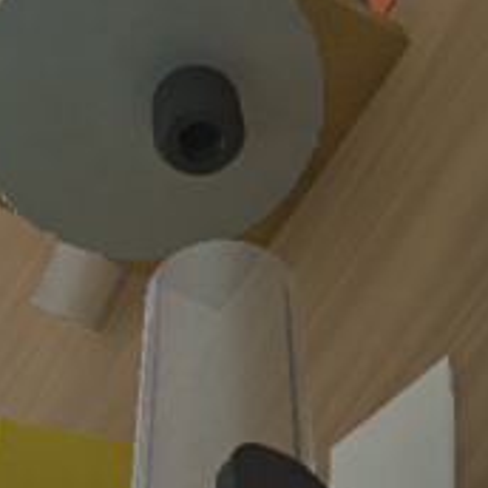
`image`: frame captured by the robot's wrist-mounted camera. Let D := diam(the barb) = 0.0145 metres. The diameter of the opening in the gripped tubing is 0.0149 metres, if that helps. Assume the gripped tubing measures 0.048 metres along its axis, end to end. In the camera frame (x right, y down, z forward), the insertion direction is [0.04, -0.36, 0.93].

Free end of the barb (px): (200, 143)
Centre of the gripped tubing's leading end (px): (223, 299)
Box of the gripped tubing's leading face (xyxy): [147, 238, 299, 356]
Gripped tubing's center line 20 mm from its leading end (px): (223, 424)
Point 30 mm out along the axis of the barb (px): (214, 244)
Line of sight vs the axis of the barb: 26°
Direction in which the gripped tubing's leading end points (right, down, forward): [0.10, -0.45, 0.89]
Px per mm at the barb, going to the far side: 5.9
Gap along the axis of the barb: 51.1 mm
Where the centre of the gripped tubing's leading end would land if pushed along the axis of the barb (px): (197, 112)
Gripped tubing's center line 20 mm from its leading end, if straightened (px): (237, 409)
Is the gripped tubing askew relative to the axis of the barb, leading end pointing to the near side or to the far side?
Near side
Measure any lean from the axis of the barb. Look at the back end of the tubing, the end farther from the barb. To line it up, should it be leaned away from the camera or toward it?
Toward it
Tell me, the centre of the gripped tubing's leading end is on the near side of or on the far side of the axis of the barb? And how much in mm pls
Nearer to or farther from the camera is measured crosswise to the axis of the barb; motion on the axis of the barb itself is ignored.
Near side, 5.3 mm
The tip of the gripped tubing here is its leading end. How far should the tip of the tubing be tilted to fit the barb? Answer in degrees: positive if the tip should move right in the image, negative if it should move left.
-4°
